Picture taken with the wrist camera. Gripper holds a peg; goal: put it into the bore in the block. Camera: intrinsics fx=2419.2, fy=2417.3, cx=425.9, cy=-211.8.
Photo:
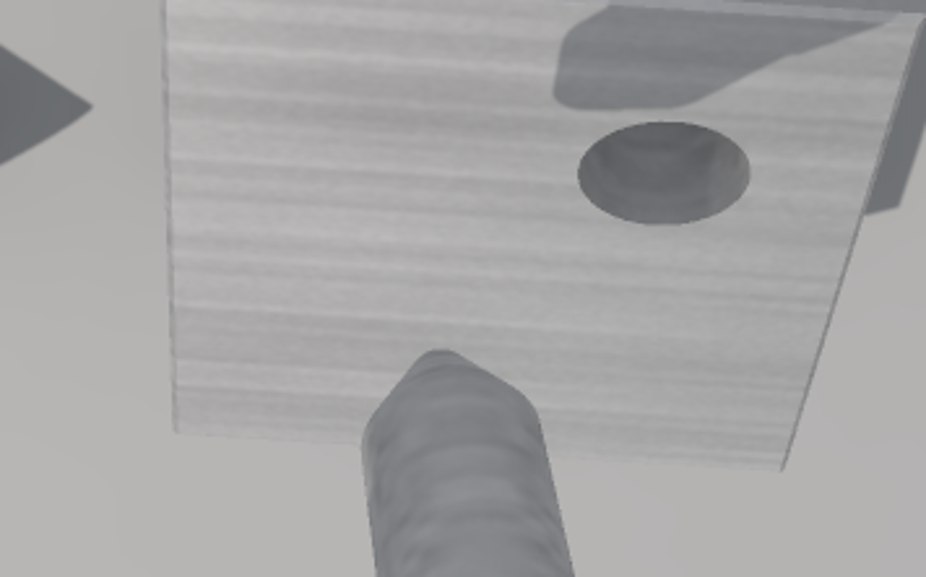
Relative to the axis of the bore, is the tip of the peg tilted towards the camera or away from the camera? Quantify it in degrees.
17° away
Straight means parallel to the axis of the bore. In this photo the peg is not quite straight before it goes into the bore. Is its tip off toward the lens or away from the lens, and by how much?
Away from the lens, 17°
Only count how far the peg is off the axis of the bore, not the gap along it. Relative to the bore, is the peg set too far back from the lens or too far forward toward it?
Too far forward toward the lens, 3.4 mm.
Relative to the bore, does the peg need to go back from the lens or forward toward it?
Back from the lens, 3.4 mm.
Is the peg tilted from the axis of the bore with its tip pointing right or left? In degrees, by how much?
9° left
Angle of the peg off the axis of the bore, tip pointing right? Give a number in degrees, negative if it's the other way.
-9
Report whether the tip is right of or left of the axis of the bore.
Left
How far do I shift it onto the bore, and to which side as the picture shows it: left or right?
12.7 mm to the right
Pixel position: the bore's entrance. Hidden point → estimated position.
(664, 174)
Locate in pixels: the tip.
(438, 370)
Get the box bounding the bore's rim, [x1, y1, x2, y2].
[577, 121, 750, 225]
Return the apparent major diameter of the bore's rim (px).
173
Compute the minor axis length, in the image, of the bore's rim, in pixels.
104
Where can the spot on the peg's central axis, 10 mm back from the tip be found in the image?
(462, 503)
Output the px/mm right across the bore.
17.0
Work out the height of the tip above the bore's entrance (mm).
15.6
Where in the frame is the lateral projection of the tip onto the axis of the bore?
(673, 406)
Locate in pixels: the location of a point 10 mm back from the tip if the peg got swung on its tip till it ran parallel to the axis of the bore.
(432, 541)
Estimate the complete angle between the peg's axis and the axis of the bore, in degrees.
19
